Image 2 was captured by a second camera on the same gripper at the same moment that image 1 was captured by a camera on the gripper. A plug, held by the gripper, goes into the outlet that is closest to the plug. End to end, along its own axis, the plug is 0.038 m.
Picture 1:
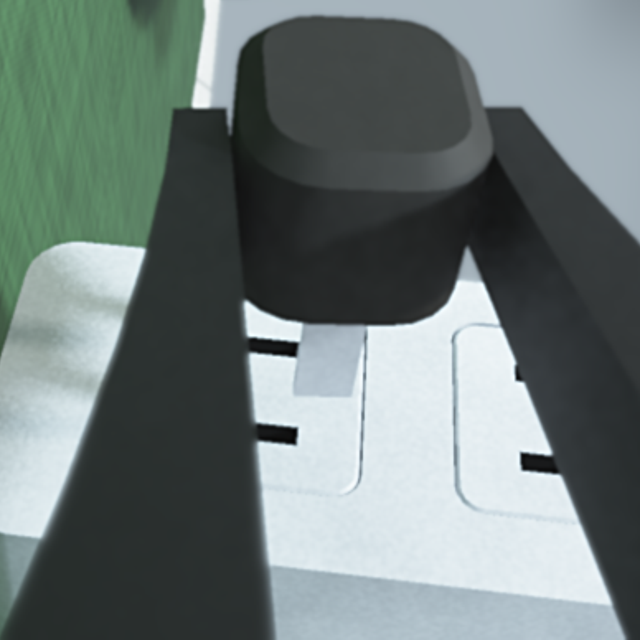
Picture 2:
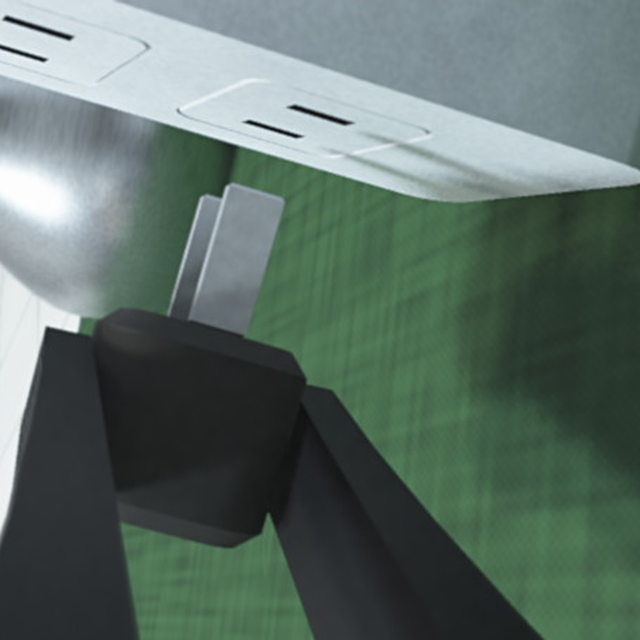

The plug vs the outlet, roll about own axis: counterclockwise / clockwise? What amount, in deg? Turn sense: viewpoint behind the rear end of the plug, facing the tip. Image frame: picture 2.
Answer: Counterclockwise, 8°

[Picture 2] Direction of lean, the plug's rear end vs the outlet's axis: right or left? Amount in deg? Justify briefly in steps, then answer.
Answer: Tip at (241, 196)
30 mm back along its center line: (168, 449)
If it were straight, that would be at (177, 452)
The difference has a component of 9.9 px left
At about 8.75 px/mm, that's 9.9 / 8.75 = 1.1 mm
Its rear end leans asin(1.1 / 30) = 2° that way, so its tip points right
Final answer: Left, 2°

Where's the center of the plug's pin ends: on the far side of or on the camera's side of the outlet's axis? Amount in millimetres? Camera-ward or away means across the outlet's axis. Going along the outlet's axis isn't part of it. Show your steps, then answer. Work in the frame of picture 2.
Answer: Picture 2: tip at (241, 196), outlet at (295, 122)
Picture 1: tip at (317, 348), outlet at (270, 388)
Let g be the gap along the axis, d the offset away from picture 2's camera, and s the offset to the right in picture 2
s ≈ -3.9 mm
In picture 2 it looks 9.1 mm out along the axis: 0.98 g + 0.22 d = 9.1
In picture 1 it looks 4.9 mm out along the axis: 0.62 g + 0.74 d - 0.27 s = 4.9
Solving: g = 10.0 mm, d = -3.2 mm
Final answer: Camera's side, 3.2 mm

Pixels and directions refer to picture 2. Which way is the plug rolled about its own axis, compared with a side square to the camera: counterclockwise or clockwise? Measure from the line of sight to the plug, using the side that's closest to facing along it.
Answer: Clockwise

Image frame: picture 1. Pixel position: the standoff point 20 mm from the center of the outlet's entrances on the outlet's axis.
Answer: (280, 272)

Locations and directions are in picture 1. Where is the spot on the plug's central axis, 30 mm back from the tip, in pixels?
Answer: (353, 146)

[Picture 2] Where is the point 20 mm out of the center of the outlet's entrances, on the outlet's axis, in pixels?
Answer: (253, 292)

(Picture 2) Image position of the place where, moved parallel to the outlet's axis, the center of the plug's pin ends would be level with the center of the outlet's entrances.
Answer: (263, 109)

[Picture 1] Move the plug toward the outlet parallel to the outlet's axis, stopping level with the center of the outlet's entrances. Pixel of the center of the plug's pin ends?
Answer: (310, 403)

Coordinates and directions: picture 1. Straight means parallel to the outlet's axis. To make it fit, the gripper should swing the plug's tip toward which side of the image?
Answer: Right
